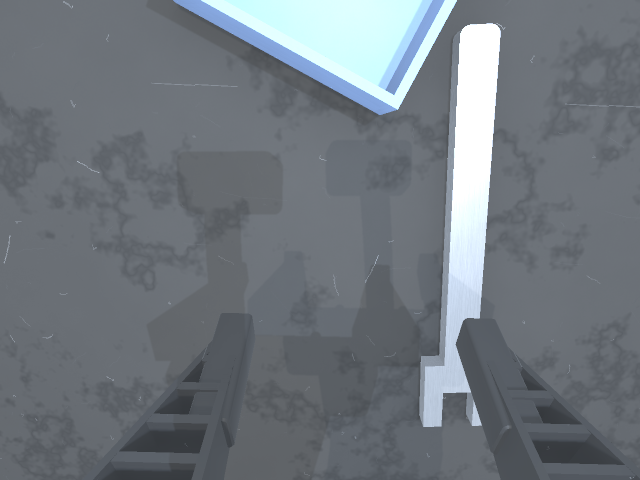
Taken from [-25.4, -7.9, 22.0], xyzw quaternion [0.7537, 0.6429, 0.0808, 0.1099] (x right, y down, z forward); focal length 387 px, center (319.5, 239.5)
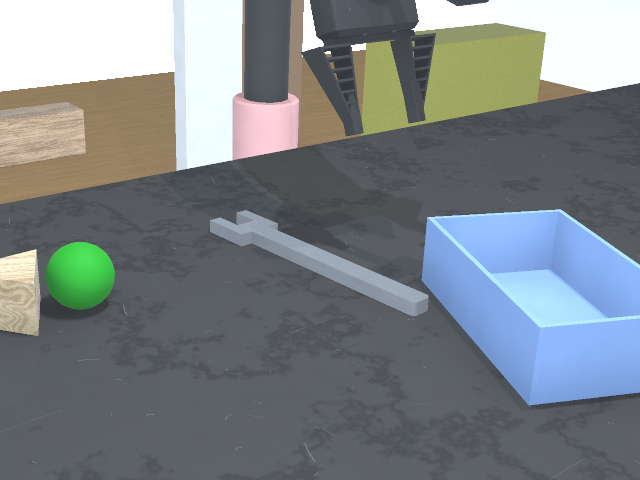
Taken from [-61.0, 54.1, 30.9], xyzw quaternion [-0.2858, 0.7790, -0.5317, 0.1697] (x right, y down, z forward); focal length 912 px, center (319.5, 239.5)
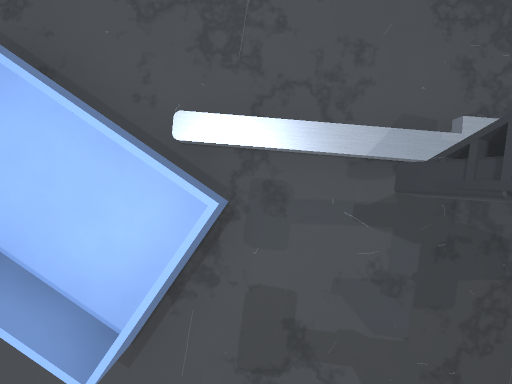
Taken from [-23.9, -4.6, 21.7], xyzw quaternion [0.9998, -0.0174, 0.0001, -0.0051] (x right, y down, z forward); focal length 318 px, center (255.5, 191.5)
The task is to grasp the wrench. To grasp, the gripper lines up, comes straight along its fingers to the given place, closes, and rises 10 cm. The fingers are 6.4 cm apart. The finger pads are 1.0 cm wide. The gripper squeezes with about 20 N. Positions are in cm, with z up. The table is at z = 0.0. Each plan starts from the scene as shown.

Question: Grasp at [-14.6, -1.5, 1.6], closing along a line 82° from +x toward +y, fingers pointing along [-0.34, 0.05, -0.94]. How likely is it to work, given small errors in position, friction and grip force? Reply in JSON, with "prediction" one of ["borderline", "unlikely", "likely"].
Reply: {"prediction": "unlikely"}

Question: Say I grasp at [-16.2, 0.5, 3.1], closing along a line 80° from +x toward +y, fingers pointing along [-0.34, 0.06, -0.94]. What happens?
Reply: The fingers miss it, and close on air.

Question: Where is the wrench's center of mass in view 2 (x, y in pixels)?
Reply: [307, 255]

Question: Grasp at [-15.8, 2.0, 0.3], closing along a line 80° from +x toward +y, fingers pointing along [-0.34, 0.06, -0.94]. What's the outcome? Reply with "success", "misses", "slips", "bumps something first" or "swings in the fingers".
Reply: bumps something first

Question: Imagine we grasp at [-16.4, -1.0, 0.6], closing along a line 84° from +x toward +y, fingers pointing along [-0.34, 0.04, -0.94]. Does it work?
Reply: Yes.

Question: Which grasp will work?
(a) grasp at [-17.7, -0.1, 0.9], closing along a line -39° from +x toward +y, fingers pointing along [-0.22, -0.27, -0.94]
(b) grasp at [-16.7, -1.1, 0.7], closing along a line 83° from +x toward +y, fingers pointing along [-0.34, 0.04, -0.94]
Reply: (b)
